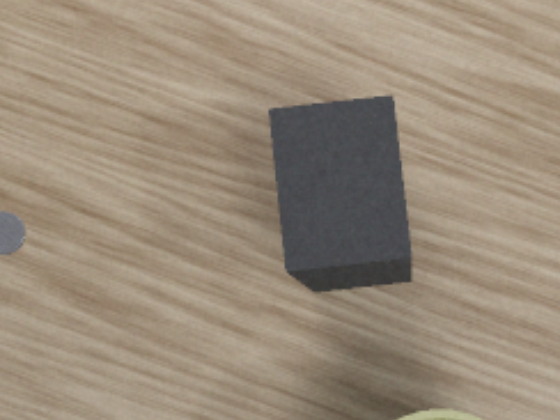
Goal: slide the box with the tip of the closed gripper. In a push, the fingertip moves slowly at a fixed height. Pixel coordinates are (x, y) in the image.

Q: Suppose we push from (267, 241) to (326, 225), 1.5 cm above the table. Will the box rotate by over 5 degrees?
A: No
